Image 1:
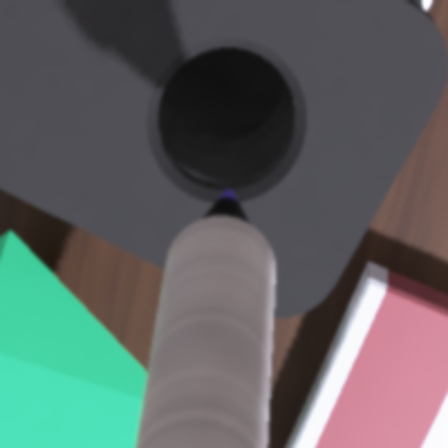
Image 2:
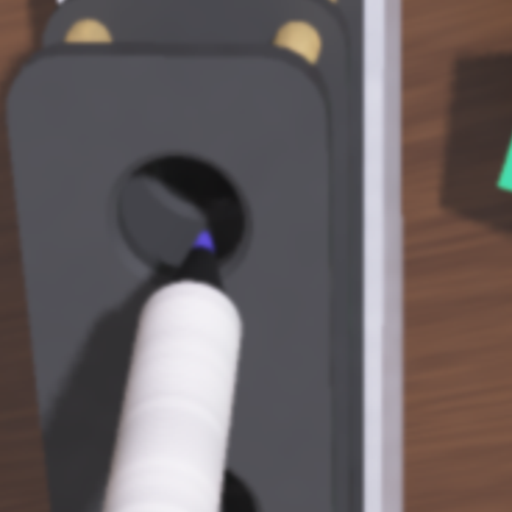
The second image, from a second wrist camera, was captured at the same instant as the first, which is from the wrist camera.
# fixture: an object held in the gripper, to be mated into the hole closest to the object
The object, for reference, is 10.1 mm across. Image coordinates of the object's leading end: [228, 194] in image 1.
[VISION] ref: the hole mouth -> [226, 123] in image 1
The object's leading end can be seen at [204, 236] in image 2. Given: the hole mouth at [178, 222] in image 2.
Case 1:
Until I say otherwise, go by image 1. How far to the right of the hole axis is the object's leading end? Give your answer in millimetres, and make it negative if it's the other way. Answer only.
-1
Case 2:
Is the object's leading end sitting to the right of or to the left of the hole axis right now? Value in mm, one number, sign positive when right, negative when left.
-1
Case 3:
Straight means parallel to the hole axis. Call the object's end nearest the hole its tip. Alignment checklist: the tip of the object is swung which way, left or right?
right
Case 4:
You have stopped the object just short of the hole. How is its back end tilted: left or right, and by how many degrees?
Left, 5°
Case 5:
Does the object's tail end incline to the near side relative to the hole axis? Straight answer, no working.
No
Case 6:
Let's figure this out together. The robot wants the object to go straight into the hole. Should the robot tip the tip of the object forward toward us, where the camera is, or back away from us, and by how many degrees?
Back away from us, 3 degrees.
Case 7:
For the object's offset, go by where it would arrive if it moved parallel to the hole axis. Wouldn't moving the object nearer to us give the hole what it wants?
Yes
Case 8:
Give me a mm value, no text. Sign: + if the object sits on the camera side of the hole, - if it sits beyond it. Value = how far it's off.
-5
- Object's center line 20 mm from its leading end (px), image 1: [220, 275]
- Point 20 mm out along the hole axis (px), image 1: [233, 183]
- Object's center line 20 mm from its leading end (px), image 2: [189, 334]
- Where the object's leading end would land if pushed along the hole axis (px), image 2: [216, 204]
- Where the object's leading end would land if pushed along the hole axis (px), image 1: [226, 171]
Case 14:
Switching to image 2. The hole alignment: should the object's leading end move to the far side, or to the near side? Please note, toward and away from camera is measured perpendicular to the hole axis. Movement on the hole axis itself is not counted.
Far side
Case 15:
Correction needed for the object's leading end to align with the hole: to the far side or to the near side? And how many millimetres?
4 mm to the far side
